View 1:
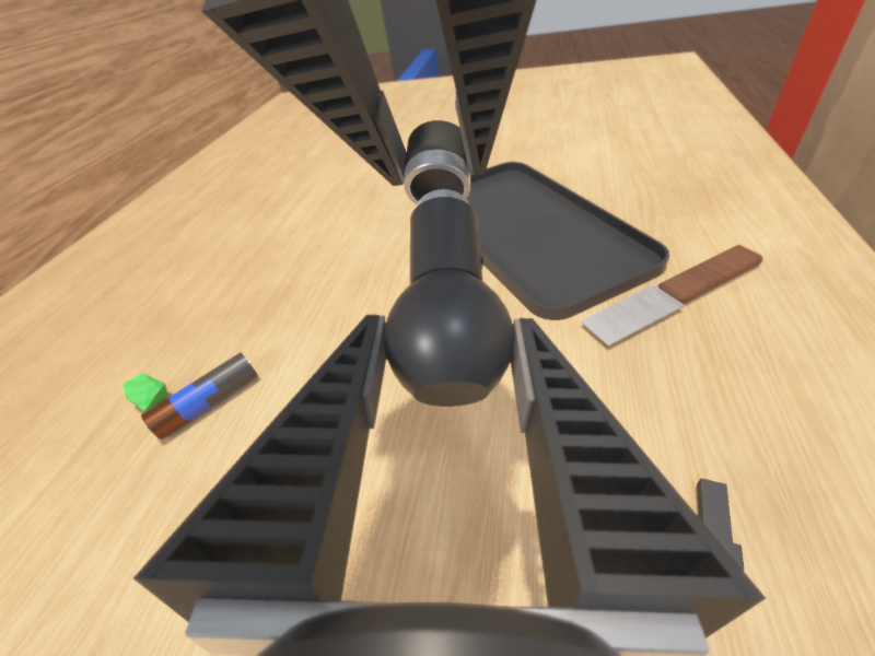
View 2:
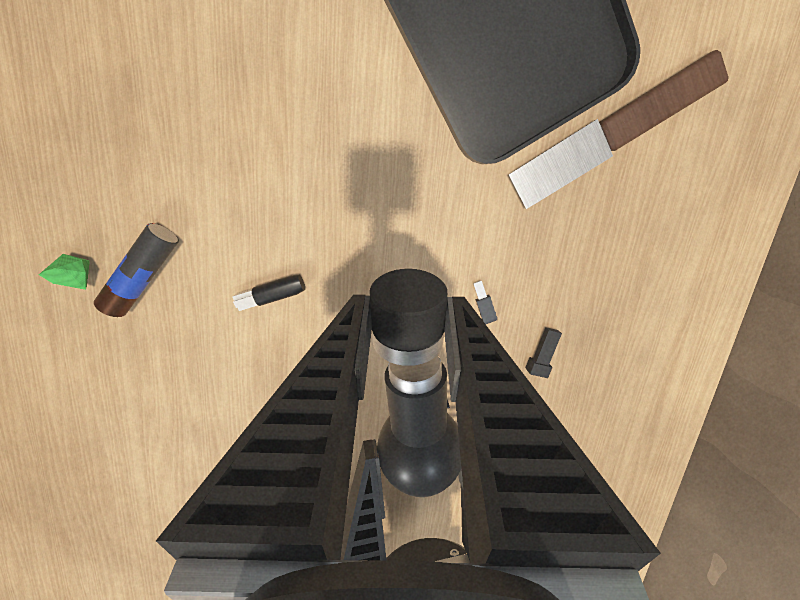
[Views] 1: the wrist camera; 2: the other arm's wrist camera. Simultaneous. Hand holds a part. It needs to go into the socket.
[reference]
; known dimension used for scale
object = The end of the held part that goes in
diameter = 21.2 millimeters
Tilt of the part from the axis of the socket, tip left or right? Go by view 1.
left
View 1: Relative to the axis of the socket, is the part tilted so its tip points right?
no
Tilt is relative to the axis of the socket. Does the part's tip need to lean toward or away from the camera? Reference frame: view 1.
It needs to lean toward the camera.
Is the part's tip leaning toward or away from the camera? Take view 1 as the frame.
It's leaning away from the camera.
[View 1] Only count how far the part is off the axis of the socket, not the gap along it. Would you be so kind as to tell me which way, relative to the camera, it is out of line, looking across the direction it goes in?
Toward the camera
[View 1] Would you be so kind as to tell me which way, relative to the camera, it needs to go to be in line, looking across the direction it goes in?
Away from the camera
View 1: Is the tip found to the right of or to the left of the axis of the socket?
right
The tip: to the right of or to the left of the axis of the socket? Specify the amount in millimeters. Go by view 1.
right, 3 mm
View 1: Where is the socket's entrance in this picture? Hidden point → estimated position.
(437, 189)
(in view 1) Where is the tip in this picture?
(442, 209)
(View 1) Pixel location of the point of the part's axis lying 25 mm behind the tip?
(445, 261)
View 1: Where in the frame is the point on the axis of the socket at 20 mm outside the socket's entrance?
(435, 229)
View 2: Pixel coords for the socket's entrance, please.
(407, 339)
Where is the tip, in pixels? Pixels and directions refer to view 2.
(414, 362)
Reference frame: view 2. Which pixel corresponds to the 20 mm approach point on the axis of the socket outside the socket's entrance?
(407, 375)
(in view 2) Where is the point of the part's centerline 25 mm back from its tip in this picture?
(417, 404)
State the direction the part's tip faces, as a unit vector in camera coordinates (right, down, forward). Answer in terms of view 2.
[-0.07, -0.83, -0.56]
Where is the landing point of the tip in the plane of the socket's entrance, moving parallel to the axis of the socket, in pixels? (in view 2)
(415, 341)
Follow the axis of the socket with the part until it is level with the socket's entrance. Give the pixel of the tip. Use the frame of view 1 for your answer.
(443, 186)
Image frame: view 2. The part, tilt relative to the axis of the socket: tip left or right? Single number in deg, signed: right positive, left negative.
-4
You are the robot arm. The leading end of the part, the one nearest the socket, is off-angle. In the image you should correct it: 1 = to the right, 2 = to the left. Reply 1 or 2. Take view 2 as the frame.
1
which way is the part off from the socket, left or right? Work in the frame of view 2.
right
